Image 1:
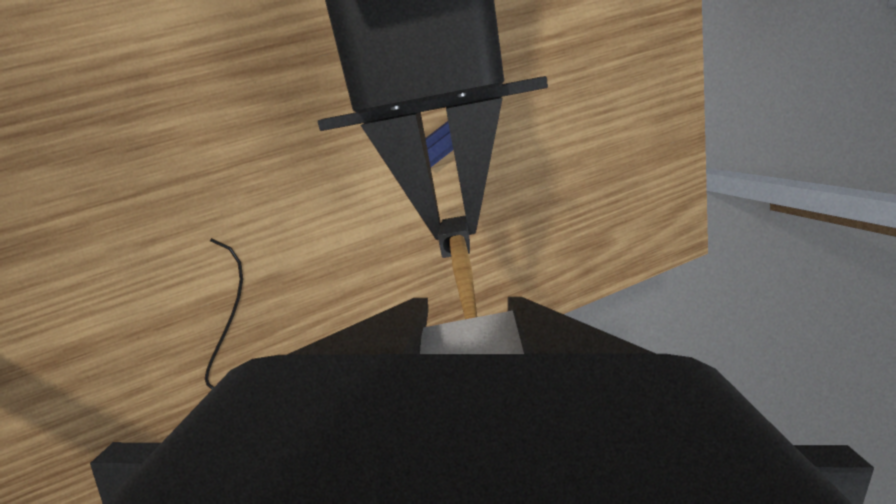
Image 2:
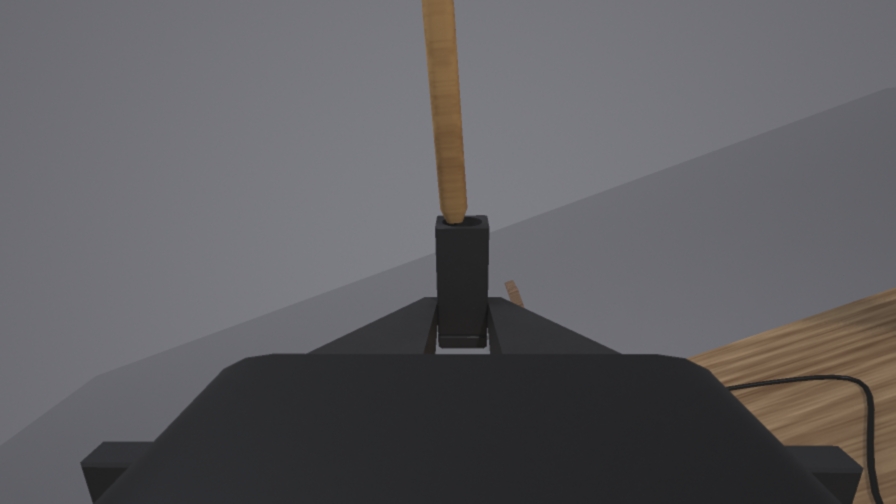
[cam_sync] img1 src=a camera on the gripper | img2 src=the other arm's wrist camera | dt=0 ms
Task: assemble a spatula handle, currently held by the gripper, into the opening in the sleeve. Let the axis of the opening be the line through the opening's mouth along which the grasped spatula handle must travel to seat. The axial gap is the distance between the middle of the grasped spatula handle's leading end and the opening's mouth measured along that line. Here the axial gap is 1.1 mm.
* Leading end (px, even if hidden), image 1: (456, 238)
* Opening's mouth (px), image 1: (454, 244)
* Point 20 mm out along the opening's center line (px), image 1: (453, 254)
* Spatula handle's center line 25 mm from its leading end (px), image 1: (458, 250)
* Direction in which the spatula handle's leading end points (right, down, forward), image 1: [-0.03, -0.26, 0.96]
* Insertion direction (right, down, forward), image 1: [0.03, -0.29, 0.96]
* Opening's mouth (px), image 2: (462, 221)
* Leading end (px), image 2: (454, 221)
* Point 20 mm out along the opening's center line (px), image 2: (461, 155)
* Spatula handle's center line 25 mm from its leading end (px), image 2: (448, 135)
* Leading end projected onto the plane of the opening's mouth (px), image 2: (454, 224)
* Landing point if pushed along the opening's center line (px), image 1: (456, 238)
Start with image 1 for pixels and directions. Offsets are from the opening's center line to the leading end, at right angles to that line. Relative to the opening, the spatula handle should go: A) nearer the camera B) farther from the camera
B
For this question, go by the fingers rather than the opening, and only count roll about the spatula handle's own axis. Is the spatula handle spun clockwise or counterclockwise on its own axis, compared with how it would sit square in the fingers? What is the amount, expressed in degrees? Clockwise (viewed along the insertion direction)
10° counterclockwise
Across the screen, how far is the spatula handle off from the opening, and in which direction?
1 mm to the right
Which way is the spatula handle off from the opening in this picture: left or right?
right
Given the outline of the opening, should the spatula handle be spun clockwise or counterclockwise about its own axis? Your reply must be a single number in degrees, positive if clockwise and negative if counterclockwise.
1
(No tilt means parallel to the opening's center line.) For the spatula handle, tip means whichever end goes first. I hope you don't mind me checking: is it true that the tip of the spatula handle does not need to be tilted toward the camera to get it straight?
No
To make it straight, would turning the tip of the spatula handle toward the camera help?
Yes
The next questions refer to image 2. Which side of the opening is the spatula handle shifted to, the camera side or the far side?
The camera side, 3 mm.
